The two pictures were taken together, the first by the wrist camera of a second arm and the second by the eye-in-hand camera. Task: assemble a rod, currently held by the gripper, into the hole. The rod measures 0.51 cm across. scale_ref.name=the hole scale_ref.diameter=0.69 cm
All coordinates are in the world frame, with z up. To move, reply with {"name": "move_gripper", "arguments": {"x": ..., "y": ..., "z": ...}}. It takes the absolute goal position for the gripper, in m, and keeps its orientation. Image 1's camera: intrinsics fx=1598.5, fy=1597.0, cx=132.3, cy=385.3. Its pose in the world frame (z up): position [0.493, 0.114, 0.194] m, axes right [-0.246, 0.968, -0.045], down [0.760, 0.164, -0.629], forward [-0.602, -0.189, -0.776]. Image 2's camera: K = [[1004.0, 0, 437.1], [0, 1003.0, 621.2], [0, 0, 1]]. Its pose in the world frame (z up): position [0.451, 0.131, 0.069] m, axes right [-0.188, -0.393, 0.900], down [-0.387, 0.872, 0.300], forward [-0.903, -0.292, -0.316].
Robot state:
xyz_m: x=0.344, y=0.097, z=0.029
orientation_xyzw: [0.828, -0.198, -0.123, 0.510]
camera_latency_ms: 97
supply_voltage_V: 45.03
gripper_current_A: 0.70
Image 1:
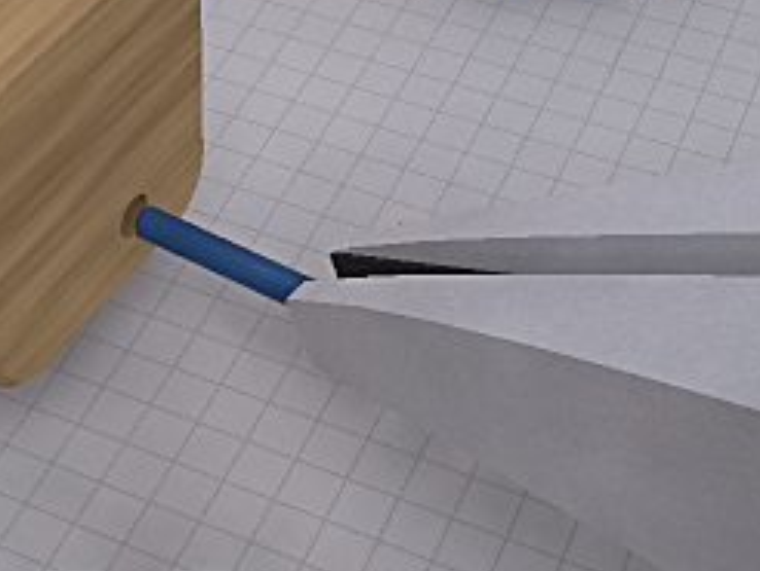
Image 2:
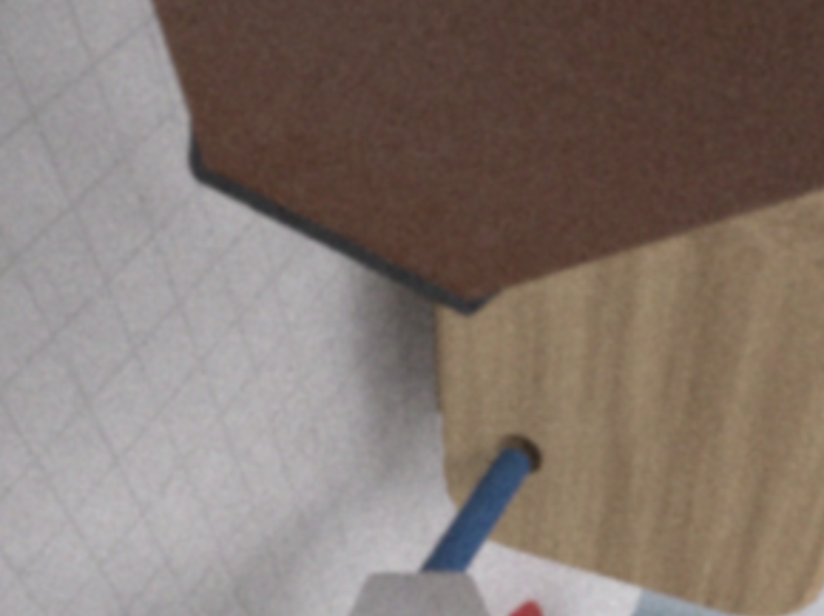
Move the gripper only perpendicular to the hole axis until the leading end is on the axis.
{"name": "move_gripper", "arguments": {"x": 0.344, "y": 0.097, "z": 0.029}}
